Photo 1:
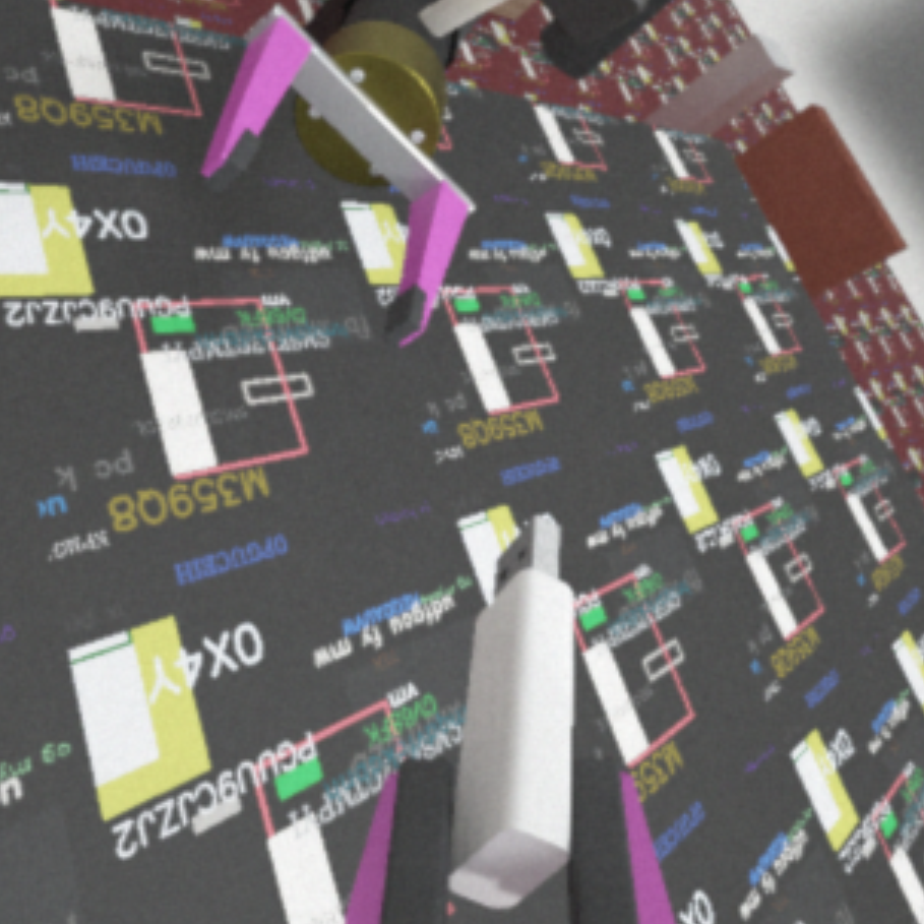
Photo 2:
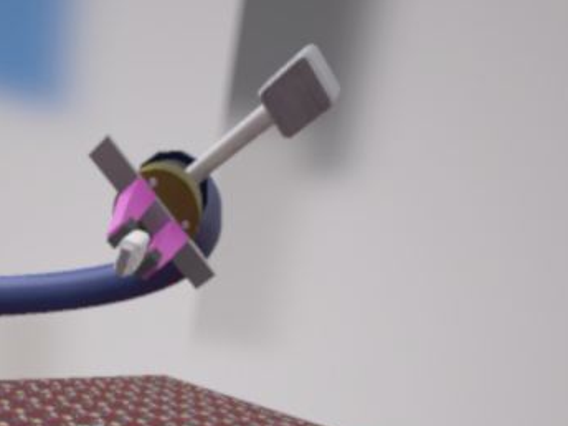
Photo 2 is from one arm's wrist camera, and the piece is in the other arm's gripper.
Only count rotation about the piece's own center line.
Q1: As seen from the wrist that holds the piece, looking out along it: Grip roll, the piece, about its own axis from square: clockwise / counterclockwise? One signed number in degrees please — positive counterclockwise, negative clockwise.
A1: -31
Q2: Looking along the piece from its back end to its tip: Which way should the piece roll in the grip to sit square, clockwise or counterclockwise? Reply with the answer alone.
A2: Counterclockwise
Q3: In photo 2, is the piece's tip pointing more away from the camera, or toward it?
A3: Toward
